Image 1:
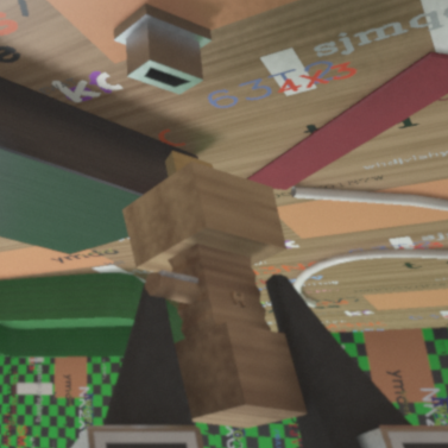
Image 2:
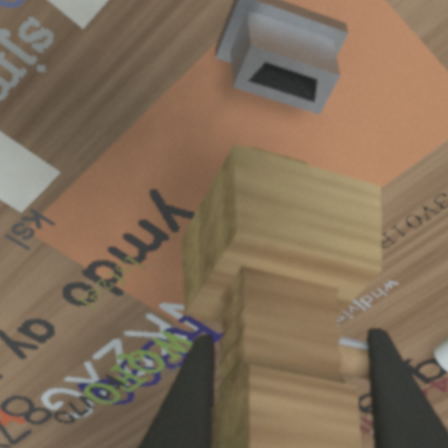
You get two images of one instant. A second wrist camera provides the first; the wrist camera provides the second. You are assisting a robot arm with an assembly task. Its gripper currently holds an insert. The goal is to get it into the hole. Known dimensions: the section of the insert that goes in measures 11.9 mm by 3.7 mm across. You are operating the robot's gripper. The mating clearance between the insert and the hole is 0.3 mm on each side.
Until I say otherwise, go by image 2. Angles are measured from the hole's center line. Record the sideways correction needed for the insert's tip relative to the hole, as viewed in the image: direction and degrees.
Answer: Left, 4.4°

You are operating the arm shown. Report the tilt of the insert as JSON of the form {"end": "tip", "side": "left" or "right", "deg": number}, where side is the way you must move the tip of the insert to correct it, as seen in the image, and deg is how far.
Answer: {"end": "tip", "side": "left", "deg": 4.4}

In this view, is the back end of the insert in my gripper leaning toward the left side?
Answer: Yes

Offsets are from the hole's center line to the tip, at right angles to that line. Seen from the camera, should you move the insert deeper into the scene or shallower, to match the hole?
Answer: Deeper

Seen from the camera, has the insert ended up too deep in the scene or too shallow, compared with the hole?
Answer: Too shallow

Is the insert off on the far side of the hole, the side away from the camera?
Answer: No

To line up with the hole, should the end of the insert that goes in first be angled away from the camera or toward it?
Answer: away

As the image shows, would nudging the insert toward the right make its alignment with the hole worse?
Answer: No

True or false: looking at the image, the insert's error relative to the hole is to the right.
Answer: False

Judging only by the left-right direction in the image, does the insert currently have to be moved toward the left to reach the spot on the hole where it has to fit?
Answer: No
